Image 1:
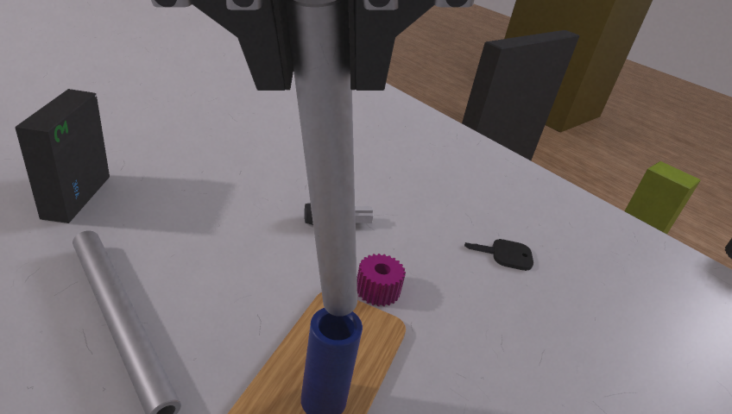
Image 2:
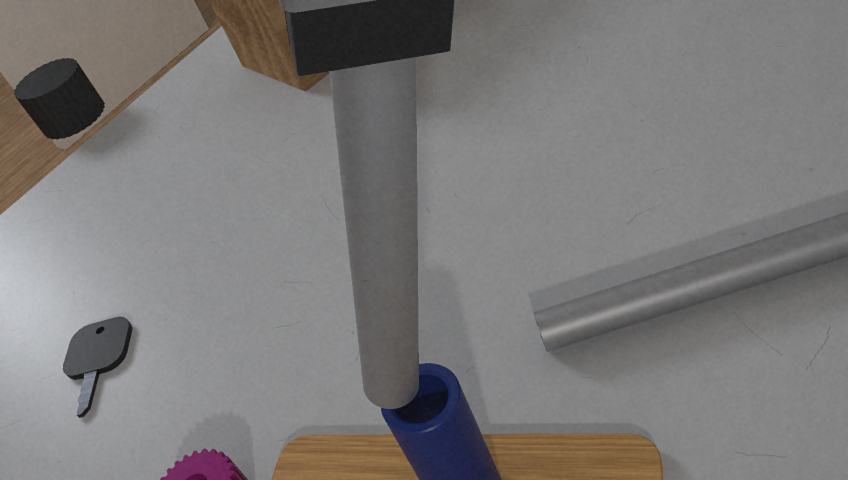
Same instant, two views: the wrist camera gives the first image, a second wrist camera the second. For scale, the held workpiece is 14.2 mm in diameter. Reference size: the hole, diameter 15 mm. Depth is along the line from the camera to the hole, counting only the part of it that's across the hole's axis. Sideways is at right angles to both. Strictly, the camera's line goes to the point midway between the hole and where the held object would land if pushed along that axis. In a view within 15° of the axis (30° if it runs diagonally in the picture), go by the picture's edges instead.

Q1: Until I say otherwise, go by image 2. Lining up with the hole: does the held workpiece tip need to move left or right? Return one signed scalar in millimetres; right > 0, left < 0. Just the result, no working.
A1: 5.0

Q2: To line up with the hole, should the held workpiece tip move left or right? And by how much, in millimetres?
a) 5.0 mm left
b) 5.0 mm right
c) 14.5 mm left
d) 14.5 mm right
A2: b

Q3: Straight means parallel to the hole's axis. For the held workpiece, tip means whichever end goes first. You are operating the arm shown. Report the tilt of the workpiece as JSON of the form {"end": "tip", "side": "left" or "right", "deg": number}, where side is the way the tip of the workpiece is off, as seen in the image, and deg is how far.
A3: {"end": "tip", "side": "left", "deg": 13}

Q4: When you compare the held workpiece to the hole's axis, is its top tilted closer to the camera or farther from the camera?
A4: closer

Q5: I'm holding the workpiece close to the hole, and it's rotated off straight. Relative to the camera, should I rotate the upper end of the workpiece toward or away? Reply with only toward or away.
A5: away
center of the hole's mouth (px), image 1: [336, 324]
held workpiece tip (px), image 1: [340, 300]
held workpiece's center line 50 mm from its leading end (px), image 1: [334, 224]
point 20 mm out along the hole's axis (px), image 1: [342, 289]
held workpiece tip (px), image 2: [391, 384]
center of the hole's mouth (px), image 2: [419, 396]
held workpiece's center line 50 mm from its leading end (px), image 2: [383, 258]
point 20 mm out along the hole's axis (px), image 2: [396, 350]
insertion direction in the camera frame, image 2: [0.28, 0.69, 0.67]
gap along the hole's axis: 8.6 mm
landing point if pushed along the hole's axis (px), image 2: [401, 402]
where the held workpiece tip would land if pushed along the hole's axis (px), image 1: [337, 315]
